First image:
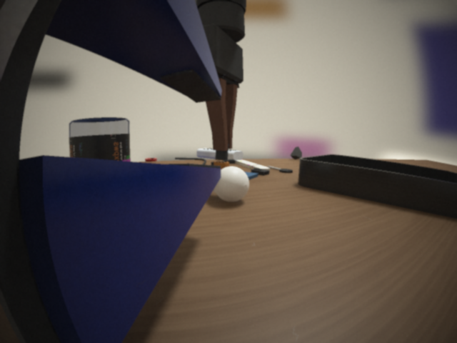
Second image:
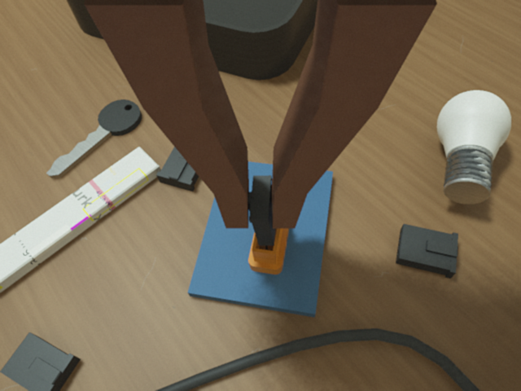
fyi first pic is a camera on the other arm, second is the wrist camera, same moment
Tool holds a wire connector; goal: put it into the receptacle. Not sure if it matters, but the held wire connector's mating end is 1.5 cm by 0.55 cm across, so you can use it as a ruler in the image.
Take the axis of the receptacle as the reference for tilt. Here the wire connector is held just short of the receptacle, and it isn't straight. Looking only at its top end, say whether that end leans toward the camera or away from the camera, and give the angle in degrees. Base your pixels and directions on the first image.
Away from the camera, 3.2°

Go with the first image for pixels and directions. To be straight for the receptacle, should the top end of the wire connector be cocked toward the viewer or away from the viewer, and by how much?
Toward the viewer, 3.2°

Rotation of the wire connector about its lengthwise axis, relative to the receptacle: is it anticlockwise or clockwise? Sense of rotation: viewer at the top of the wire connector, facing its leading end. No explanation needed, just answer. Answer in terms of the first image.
Anticlockwise
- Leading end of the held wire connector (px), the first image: [221, 160]
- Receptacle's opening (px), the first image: [221, 161]
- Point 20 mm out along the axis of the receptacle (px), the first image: [221, 146]
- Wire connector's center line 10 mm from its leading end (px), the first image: [221, 152]
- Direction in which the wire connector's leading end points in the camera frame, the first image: [-0.06, 0.99, 0.12]
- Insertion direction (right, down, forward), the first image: [-0.02, 0.98, 0.18]
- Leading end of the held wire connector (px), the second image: [267, 226]
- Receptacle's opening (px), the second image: [268, 230]
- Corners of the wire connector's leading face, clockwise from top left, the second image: [261, 208], [276, 208], [274, 245], [258, 245]
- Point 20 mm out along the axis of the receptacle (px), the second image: [265, 202]
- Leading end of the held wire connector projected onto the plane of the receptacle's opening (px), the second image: [268, 229]
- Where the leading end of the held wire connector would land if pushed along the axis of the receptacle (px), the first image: [221, 161]
